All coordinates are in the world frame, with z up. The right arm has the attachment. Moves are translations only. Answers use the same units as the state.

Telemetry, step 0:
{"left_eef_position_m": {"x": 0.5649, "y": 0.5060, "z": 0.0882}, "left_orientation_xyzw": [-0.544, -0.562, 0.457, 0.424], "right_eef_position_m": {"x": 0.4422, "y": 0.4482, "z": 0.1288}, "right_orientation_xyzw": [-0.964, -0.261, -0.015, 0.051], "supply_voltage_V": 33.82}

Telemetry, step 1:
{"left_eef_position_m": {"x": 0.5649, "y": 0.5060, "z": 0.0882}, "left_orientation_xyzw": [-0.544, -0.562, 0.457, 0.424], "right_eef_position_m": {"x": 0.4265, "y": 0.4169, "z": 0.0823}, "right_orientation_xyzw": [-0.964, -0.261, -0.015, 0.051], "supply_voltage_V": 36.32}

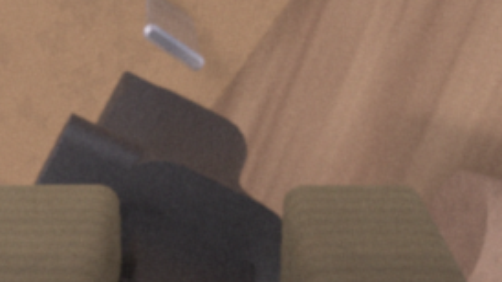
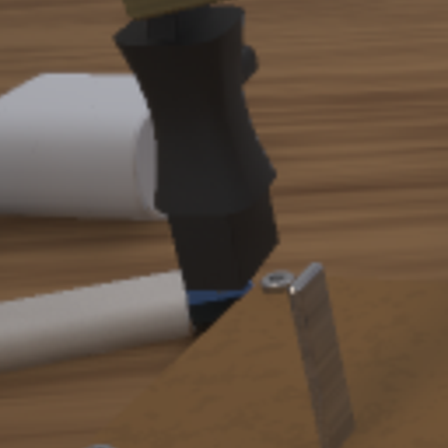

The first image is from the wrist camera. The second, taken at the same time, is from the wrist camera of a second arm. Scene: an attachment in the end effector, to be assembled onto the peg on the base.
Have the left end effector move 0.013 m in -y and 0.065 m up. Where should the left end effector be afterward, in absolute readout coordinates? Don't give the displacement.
{"x": 0.5649, "y": 0.4930, "z": 0.1532}

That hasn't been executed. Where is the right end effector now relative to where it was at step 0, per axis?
{"x": -0.0157, "y": -0.0313, "z": -0.0465}

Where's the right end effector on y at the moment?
0.4169
